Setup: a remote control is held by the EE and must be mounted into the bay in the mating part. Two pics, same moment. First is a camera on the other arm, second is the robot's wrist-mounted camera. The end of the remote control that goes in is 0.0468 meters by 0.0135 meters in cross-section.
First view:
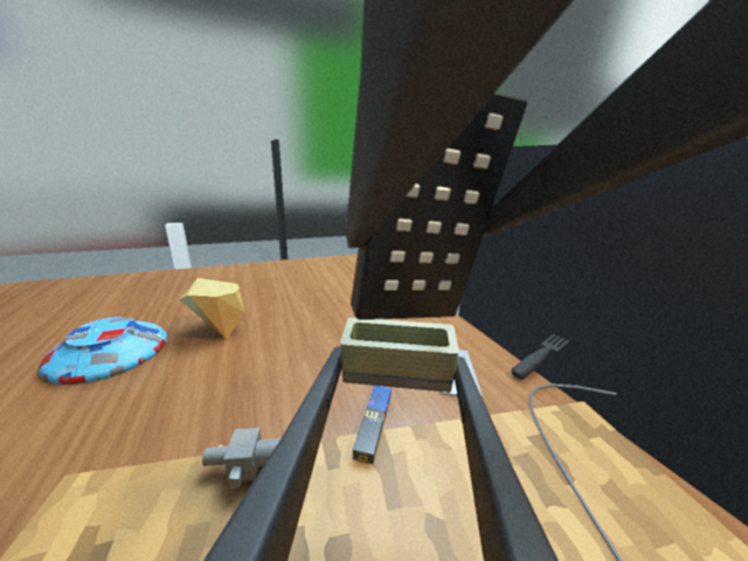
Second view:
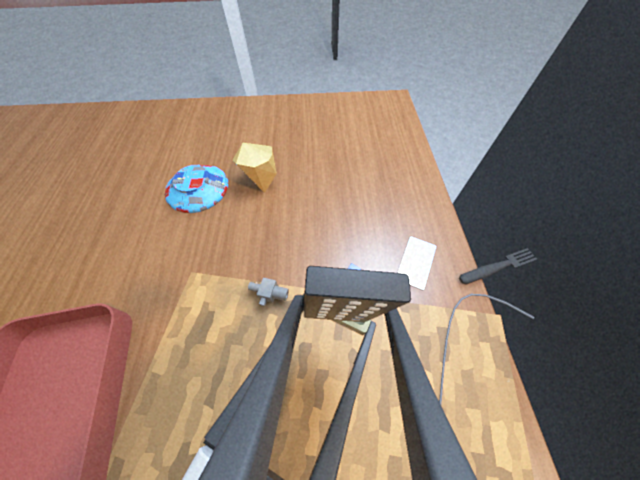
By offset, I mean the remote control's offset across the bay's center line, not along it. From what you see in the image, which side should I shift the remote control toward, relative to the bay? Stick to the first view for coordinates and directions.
The left
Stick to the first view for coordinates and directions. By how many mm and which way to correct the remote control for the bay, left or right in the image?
1 mm left
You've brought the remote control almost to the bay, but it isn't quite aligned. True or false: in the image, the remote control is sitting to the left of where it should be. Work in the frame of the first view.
False
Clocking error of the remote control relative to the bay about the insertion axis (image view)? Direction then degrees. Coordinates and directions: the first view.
CCW 22 deg
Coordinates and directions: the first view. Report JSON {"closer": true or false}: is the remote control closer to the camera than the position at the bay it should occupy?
{"closer": true}
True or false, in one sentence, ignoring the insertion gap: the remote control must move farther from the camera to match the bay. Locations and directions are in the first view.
True, it must move farther from the camera.
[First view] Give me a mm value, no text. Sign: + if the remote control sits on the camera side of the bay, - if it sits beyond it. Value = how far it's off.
10
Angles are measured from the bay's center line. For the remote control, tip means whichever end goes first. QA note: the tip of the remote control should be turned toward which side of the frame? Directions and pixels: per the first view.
Right
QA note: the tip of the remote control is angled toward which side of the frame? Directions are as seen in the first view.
Left
